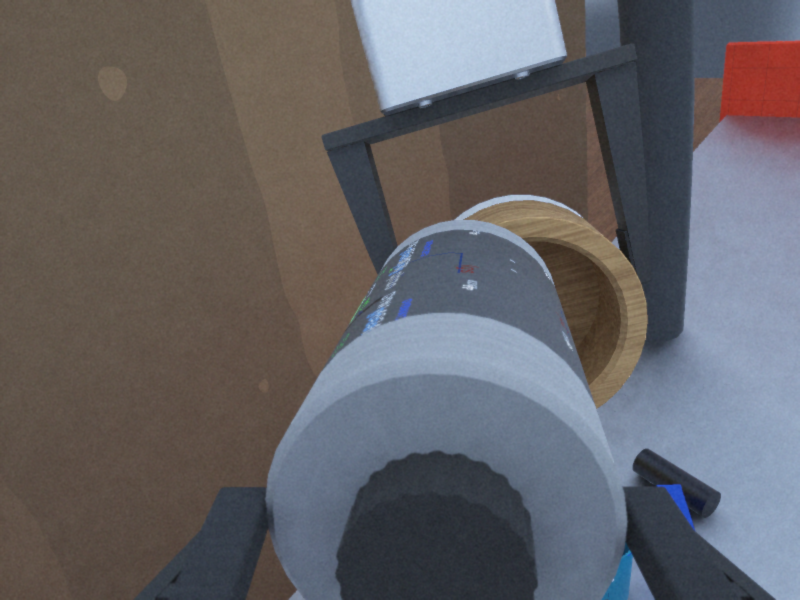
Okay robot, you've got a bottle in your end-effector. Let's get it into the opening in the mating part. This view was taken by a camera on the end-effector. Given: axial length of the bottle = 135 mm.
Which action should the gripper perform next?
Tilt the bottle's back end 4° right, pivoting on its leading end. Shift the bottle 21.3 mm right and 17.4 mm away from the camera. Then guide it straight in.
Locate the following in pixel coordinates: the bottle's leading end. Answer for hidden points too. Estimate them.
(463, 309)
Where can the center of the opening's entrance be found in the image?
(532, 329)
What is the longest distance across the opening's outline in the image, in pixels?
179 px
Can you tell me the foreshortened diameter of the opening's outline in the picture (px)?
164 px
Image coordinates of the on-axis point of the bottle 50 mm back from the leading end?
(457, 365)
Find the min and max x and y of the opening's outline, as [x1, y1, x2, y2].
[444, 243, 622, 408]
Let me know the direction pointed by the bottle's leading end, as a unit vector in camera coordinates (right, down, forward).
[0.12, -0.32, 0.94]
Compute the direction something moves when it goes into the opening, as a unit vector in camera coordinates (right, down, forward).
[0.05, -0.32, 0.95]
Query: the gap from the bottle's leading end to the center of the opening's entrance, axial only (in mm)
9.8 mm
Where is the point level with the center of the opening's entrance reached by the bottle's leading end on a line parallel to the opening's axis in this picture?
(462, 300)
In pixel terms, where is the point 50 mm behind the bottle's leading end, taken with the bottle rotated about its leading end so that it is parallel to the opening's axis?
(470, 365)
